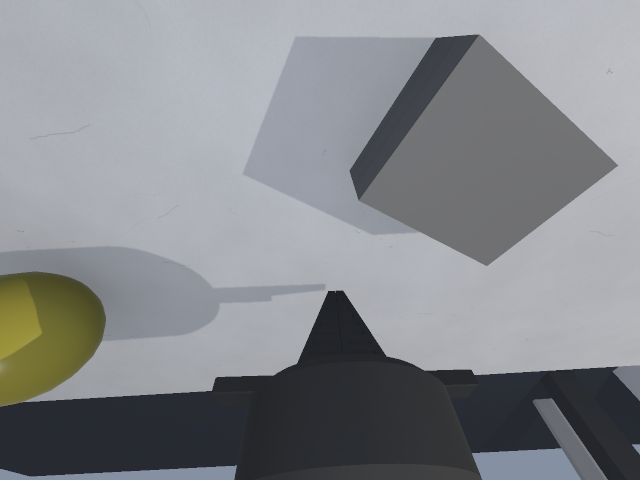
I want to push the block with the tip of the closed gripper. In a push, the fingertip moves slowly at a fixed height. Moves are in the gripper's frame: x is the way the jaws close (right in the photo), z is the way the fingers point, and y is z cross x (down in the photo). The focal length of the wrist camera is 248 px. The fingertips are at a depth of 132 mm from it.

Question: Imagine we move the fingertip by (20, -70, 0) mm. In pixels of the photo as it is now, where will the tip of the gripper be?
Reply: (397, 163)

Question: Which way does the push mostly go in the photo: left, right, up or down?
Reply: up

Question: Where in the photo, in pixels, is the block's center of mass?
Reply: (465, 168)

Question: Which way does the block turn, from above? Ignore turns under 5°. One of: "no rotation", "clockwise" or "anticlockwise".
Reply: clockwise

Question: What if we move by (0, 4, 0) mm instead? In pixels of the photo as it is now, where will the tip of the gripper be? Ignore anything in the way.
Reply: (335, 298)

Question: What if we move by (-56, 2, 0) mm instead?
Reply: (230, 299)

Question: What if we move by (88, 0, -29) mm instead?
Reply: (537, 340)
